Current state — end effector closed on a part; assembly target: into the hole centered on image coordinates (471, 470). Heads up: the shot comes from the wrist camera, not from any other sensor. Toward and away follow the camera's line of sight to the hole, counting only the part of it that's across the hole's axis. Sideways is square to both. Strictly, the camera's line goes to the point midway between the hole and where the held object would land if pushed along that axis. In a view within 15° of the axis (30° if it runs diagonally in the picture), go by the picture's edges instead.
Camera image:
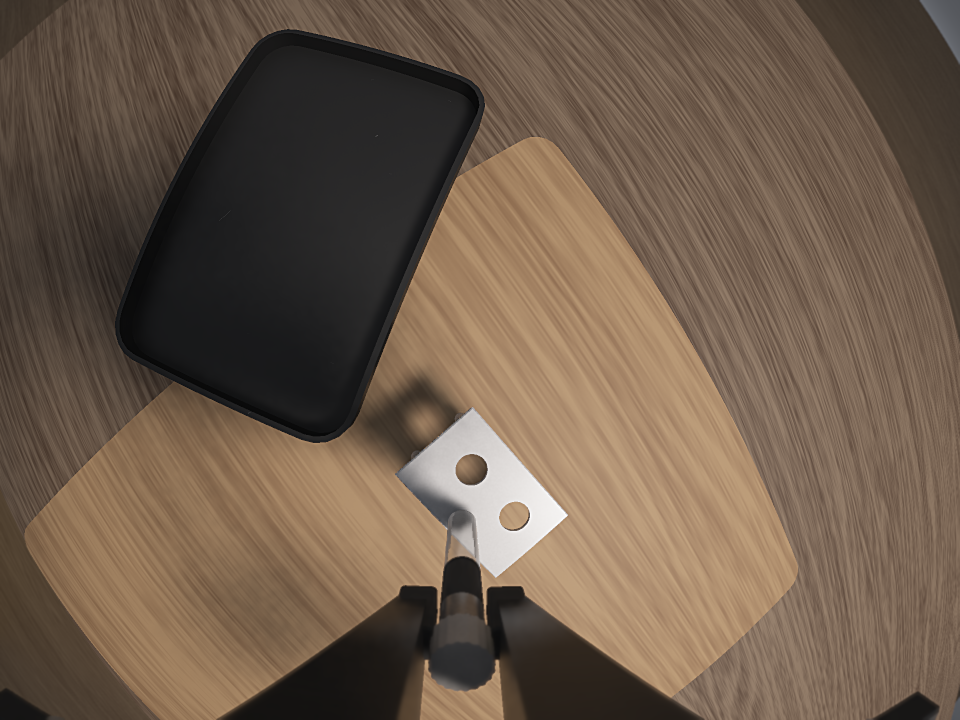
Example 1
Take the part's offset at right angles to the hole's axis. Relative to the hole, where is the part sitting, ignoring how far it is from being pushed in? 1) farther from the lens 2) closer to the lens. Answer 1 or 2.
1

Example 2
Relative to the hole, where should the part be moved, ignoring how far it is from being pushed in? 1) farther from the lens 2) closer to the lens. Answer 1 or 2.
2

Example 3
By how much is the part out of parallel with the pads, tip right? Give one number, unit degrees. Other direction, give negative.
0

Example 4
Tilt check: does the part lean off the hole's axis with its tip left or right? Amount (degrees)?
Right, 6°

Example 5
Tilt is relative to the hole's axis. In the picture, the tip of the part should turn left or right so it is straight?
left
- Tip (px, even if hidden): (462, 522)
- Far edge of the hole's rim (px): (477, 484)
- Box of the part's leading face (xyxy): [449, 510, 474, 533]
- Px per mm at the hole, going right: 3.0
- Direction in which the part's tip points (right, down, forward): [-0.02, 0.01, 1.00]
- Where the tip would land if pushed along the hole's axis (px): (461, 520)
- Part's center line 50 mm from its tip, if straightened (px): (483, 588)
